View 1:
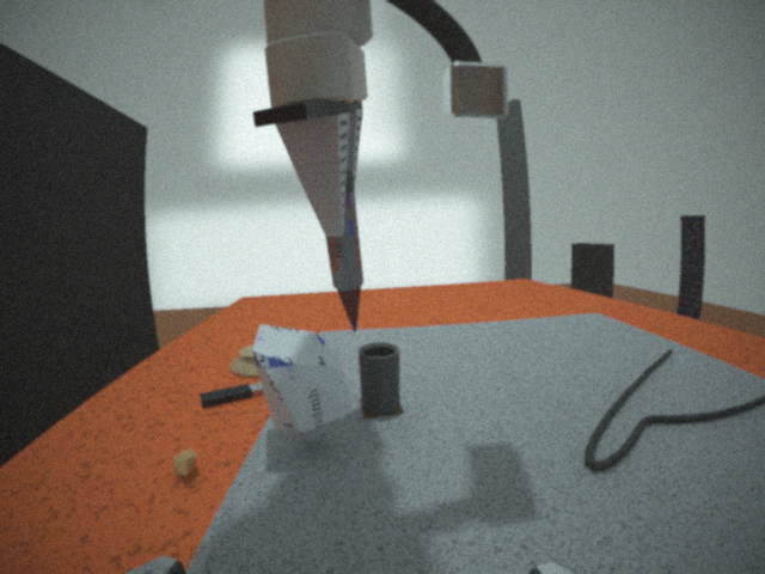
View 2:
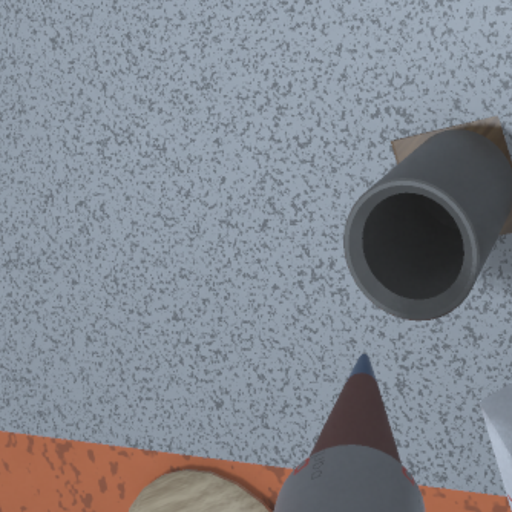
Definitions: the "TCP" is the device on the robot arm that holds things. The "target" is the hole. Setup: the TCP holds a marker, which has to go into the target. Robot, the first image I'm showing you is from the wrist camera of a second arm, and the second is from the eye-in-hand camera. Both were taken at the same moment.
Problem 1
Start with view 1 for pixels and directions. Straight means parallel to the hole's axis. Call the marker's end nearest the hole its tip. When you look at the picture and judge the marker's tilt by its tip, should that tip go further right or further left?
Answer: The tip should go further left.
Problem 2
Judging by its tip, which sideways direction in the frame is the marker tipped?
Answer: Right
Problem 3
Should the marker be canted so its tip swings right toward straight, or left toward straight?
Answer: Left
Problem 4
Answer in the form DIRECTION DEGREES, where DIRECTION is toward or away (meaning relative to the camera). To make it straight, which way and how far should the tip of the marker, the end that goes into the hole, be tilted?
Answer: toward 18
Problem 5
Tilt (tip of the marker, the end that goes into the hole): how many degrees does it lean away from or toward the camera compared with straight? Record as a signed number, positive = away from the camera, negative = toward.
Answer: 18°
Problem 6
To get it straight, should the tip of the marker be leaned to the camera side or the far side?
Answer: Lean it 18° to the camera side.
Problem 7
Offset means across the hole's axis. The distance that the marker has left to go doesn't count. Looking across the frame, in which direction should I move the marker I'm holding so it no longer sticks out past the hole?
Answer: To the right.
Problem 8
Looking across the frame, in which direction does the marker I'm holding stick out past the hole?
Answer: To the left.
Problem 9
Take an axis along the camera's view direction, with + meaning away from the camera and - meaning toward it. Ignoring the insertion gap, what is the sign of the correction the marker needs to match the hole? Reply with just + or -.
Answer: -
